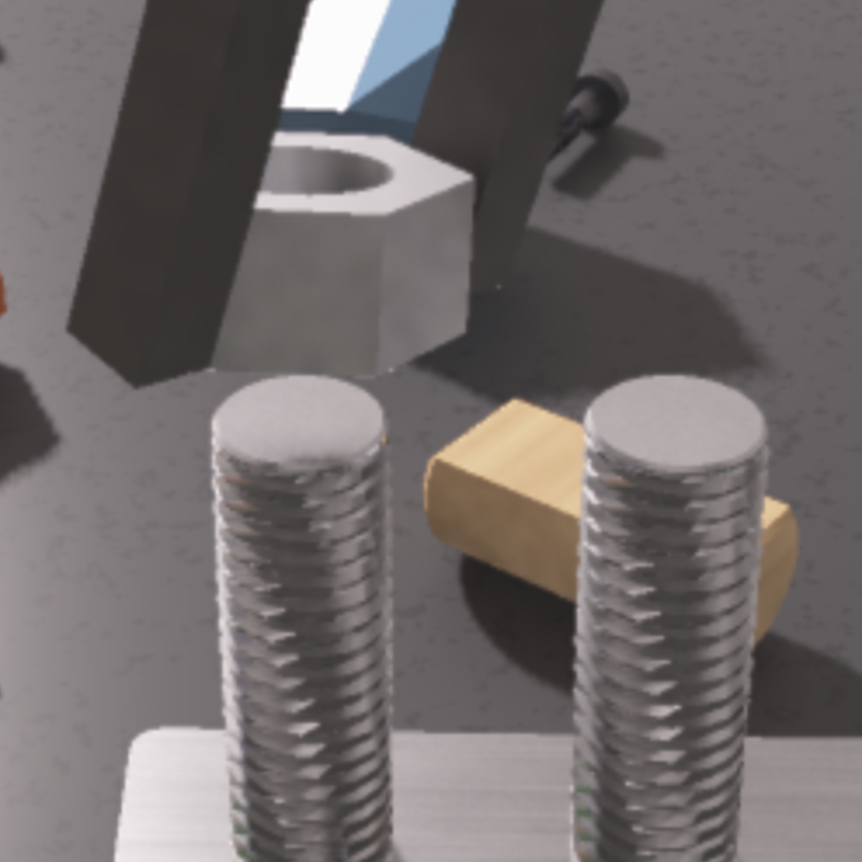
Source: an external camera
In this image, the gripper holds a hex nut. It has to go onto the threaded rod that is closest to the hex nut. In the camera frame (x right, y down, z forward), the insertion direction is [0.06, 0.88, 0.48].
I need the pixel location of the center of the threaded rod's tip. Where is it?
(299, 418)

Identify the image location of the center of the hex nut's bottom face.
(288, 326)

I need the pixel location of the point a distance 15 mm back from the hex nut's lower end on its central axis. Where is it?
(294, 188)

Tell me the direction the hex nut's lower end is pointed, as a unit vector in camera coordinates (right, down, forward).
[-0.02, 0.96, 0.29]

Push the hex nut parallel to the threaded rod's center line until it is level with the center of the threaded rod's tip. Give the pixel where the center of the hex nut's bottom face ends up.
(292, 438)

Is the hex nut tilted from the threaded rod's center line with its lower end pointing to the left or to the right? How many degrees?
left, 3.8°

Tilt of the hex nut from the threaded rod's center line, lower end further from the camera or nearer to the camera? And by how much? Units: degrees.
nearer, 12.2°

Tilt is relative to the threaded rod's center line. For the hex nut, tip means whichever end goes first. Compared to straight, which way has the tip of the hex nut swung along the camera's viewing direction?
Toward the camera

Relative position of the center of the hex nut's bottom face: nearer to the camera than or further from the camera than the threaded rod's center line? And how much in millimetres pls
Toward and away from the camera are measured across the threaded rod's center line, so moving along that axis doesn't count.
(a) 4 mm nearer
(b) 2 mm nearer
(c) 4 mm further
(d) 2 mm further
a

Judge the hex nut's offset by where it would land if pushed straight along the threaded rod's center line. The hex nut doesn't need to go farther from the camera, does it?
Yes, it does.

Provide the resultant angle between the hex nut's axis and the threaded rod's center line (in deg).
12.8°
